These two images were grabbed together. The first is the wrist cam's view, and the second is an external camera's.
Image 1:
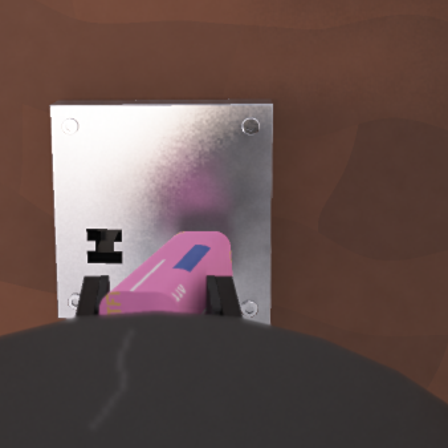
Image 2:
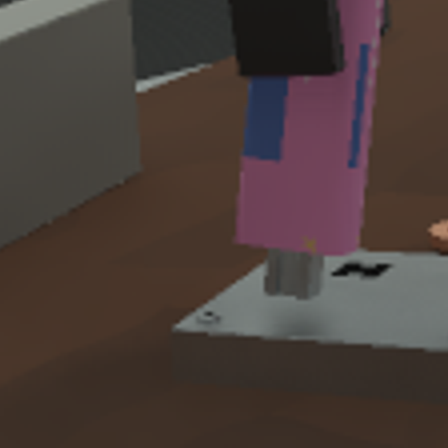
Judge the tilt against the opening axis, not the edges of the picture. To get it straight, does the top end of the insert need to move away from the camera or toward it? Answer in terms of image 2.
Toward
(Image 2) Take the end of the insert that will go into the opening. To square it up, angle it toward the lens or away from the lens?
Away from the lens
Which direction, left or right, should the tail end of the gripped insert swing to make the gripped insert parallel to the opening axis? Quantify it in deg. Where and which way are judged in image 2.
left, 8°
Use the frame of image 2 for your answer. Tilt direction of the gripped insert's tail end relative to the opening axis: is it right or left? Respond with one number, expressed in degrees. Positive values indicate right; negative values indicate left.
+8
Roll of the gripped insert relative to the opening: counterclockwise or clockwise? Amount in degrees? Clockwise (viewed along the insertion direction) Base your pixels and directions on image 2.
counterclockwise, 4°
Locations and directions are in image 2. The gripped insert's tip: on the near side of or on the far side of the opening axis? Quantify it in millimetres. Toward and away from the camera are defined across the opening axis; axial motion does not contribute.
near side, 24.7 mm
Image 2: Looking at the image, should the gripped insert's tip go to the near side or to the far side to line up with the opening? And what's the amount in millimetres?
far side, 24.7 mm
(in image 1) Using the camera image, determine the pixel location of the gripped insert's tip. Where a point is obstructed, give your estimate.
[209, 264]
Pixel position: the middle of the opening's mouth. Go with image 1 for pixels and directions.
[104, 246]
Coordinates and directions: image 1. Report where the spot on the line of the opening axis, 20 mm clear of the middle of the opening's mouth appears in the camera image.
[91, 271]
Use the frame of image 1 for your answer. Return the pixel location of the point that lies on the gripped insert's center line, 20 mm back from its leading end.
[193, 285]
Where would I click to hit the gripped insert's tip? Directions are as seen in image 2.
[292, 294]
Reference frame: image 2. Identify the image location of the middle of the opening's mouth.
[361, 270]
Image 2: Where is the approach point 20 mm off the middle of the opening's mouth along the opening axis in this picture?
[357, 170]
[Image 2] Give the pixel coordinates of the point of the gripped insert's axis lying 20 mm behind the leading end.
[302, 187]
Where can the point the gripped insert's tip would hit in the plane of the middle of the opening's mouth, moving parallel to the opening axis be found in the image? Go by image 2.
[292, 309]
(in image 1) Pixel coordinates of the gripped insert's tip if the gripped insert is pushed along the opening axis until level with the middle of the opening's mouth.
[209, 261]
